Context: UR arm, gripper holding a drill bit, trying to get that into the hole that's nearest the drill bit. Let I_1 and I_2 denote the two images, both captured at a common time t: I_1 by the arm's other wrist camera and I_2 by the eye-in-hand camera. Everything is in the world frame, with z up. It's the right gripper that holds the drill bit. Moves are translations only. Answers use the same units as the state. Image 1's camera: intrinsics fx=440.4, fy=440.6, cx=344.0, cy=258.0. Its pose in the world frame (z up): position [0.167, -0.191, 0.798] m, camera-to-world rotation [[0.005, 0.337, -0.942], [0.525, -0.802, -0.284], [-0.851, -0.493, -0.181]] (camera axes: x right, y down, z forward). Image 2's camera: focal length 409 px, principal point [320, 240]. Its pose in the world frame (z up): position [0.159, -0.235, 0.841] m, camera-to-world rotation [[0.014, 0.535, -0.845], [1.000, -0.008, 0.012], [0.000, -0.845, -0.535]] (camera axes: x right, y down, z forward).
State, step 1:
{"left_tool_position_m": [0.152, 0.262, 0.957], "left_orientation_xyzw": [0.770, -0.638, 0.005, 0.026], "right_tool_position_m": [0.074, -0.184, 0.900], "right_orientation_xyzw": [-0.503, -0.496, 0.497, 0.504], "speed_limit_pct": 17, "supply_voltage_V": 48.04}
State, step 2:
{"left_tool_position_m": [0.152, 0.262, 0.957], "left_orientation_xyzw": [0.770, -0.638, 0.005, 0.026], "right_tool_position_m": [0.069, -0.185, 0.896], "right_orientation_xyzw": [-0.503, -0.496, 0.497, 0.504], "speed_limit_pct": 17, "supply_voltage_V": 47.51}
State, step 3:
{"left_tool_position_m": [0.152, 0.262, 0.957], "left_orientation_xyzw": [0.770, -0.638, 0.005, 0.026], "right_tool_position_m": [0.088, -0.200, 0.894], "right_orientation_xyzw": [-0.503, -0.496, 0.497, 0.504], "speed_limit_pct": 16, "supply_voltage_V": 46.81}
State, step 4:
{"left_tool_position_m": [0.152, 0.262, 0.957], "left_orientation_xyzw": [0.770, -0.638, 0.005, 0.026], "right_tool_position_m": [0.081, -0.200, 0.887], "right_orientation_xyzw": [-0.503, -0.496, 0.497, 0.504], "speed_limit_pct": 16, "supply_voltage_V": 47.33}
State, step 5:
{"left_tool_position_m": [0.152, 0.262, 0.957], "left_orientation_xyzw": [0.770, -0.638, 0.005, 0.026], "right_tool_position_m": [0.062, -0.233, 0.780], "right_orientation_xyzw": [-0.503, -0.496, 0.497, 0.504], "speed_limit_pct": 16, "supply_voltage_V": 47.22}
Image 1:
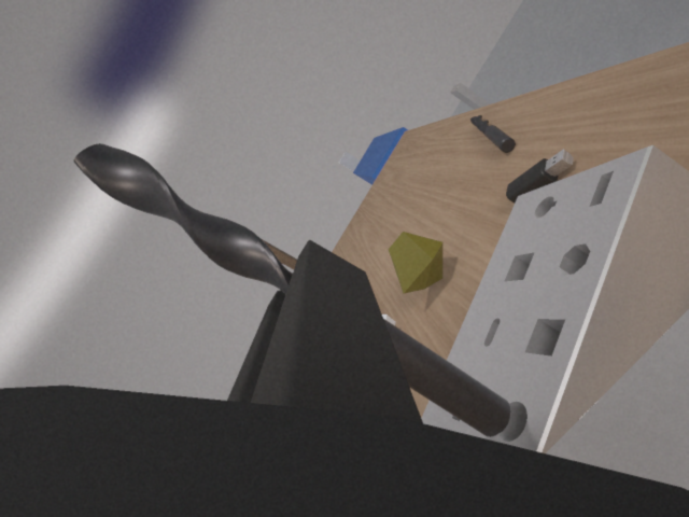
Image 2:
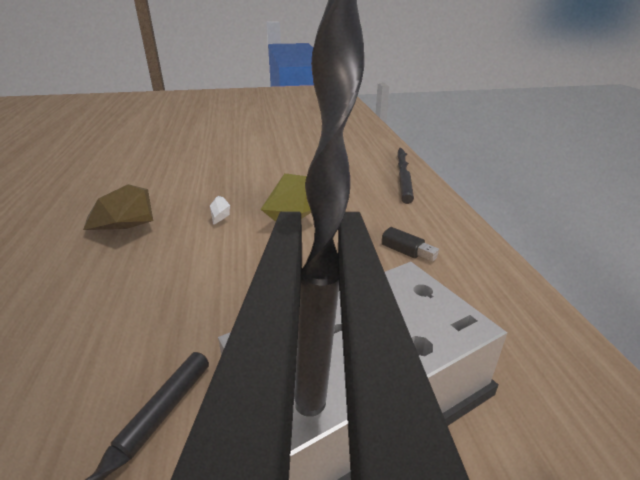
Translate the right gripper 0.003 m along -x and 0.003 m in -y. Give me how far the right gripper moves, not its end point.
[-0.003, -0.003, 0.000]
